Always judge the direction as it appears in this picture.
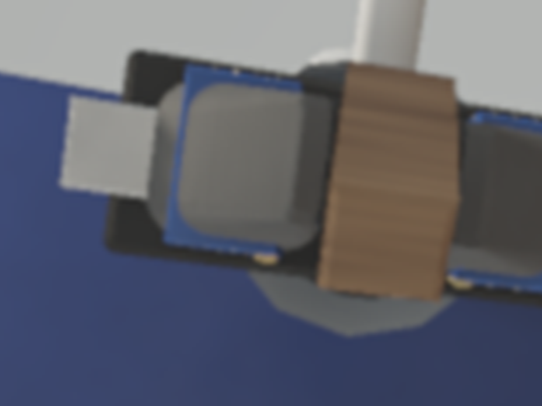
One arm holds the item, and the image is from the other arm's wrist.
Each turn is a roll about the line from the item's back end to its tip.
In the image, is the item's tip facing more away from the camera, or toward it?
toward
